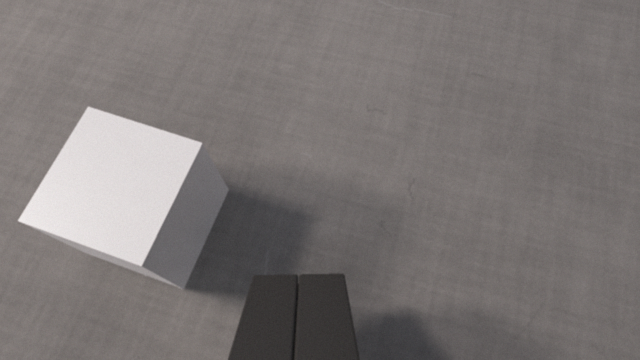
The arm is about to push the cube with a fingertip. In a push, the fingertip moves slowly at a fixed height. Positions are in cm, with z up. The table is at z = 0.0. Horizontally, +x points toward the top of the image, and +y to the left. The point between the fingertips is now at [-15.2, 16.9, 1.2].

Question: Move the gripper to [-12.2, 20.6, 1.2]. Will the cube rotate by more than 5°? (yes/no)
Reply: yes

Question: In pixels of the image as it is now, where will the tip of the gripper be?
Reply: [145, 169]
